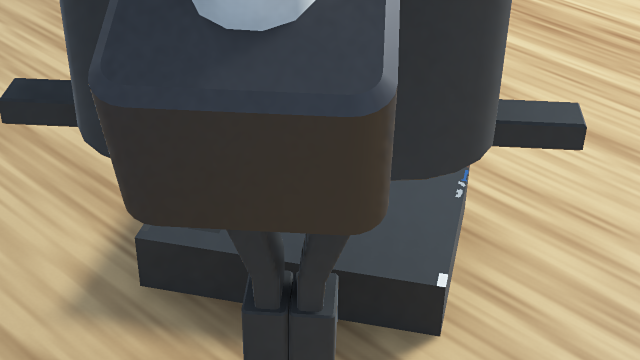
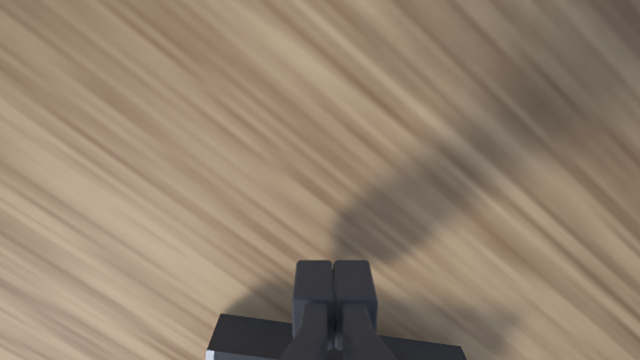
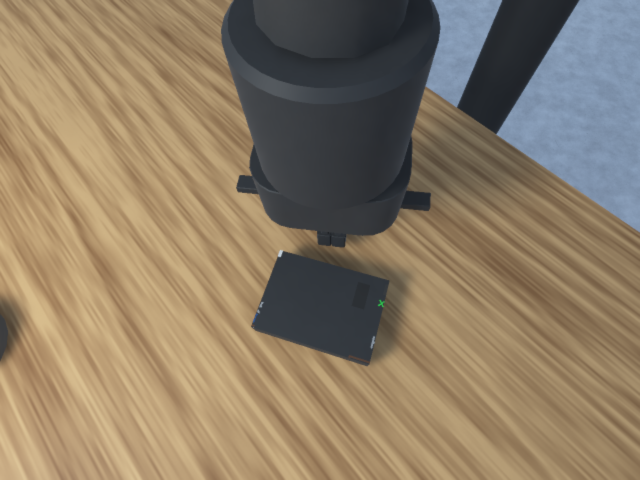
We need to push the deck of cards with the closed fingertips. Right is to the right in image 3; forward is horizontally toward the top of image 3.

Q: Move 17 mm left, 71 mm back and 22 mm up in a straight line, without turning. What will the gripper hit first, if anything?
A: The deck of cards
